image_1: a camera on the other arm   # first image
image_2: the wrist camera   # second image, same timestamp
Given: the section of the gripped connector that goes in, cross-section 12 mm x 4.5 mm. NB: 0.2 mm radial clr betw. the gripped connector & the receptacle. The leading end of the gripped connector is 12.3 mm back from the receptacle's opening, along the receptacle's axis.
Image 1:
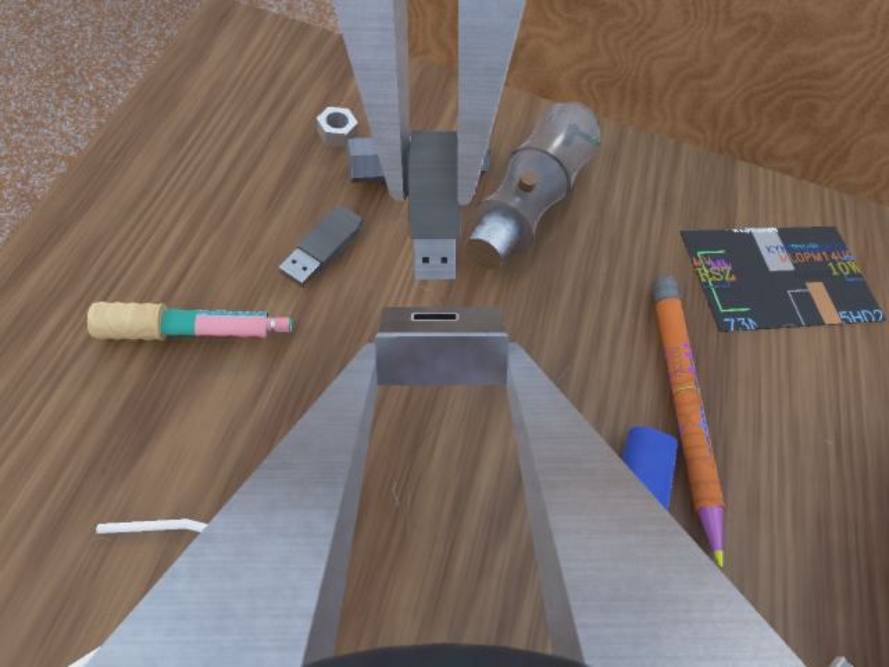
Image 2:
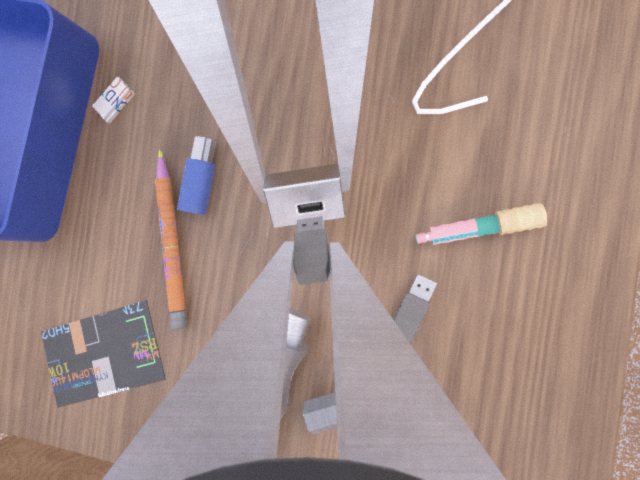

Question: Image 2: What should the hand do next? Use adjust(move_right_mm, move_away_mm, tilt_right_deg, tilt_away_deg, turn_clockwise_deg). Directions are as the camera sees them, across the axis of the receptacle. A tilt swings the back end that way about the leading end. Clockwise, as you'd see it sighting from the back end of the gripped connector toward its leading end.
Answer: adjust(0.1, -0.1, 0, 0, 0)
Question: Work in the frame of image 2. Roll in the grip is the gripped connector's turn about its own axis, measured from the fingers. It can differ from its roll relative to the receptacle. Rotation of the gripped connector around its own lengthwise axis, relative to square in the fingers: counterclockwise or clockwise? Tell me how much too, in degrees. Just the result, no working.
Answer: 10 degrees counterclockwise
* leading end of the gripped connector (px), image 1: (435, 276)
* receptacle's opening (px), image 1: (435, 316)
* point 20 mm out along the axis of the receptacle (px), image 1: (434, 251)
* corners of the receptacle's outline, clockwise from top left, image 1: (414, 313), (455, 313), (456, 319), (413, 319)
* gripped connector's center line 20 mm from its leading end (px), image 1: (434, 207)
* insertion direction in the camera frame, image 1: [0.00, 0.92, 0.38]
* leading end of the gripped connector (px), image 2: (310, 221)
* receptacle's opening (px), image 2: (310, 207)
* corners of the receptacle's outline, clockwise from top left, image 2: (296, 205), (322, 201), (323, 210), (298, 213)
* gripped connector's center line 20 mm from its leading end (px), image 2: (311, 247)
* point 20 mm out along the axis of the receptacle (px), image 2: (311, 230)
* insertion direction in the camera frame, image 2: [-0.03, -0.58, 0.81]
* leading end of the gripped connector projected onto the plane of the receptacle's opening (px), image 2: (310, 207)
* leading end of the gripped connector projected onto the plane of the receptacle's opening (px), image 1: (435, 316)
